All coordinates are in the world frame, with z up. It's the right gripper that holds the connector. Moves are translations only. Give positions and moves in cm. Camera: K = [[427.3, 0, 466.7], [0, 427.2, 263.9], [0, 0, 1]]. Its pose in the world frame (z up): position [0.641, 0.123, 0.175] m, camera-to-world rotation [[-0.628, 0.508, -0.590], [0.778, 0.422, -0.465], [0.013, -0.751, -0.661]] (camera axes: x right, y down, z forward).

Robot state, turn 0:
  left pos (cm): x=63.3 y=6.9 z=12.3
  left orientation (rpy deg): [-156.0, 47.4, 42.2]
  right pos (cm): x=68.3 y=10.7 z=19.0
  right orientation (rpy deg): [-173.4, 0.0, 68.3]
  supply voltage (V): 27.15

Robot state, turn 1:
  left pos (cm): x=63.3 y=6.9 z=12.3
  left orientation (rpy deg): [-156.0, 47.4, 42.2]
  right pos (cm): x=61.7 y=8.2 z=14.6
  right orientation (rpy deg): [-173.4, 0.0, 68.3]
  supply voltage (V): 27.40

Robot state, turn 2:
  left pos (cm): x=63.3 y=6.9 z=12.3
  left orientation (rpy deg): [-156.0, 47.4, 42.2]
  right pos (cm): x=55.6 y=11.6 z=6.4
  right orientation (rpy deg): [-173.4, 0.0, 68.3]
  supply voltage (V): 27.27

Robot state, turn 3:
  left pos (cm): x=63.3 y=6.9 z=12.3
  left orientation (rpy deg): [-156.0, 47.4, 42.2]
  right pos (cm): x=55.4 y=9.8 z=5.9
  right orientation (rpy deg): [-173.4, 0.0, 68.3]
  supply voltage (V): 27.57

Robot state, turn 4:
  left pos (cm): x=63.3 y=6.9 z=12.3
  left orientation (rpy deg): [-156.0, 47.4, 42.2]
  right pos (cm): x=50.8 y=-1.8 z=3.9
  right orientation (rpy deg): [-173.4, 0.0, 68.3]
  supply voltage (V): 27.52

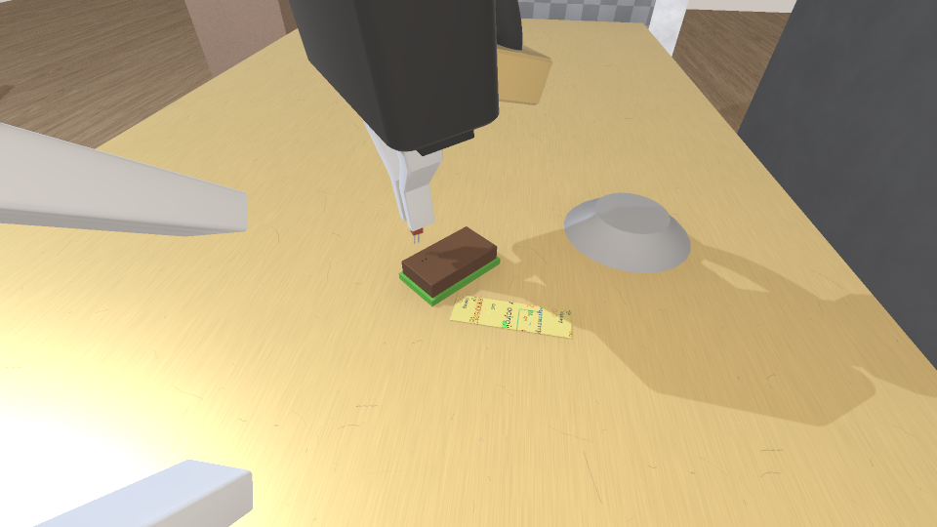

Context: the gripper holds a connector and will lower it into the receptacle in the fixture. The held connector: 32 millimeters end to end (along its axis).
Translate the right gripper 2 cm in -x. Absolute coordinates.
x=48.8 y=-1.8 z=3.9
